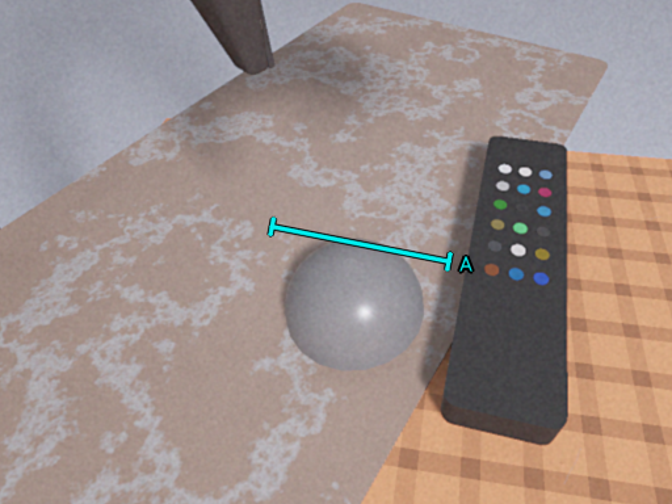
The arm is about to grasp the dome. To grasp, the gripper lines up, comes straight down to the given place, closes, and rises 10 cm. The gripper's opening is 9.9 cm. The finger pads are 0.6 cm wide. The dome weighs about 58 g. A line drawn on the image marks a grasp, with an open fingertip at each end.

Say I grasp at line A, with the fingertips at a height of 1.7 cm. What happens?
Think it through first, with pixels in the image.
Open fingertips: (272, 226) and (448, 261)
Way in: clear.
The fingers overlap it by 0.8 cm from their tips.
They only catch its edge, so the first finger pushes it aside.
Answer: A finger catches its edge, and pushes it aside.
